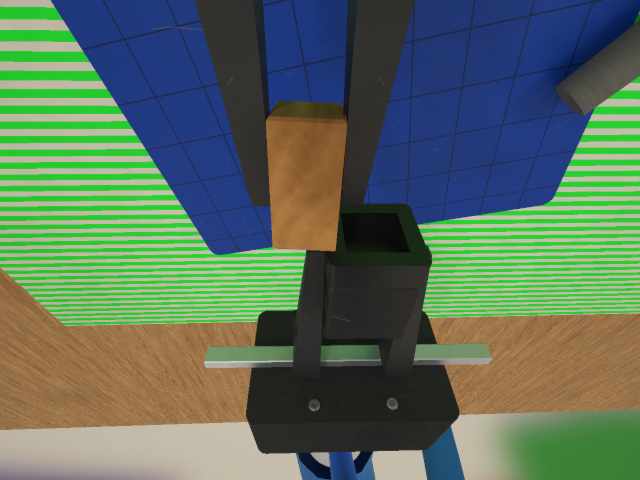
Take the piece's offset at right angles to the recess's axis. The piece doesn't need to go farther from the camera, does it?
Yes, it does.

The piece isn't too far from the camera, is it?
No, it isn't.

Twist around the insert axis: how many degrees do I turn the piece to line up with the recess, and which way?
3°, counterclockwise

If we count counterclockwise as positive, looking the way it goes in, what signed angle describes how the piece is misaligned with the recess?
-3°

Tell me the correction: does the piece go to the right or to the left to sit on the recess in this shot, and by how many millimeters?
To the right, 20 millimeters

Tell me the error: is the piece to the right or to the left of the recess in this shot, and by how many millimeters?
To the left, 20 millimeters

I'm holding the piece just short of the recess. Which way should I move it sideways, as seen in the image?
Right.

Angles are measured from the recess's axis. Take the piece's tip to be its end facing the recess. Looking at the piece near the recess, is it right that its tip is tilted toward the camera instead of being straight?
Yes

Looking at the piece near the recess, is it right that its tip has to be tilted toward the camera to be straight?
No

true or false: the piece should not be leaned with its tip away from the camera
false

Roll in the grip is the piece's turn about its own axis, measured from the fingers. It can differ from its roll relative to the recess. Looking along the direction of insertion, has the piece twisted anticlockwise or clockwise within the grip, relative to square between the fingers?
clockwise
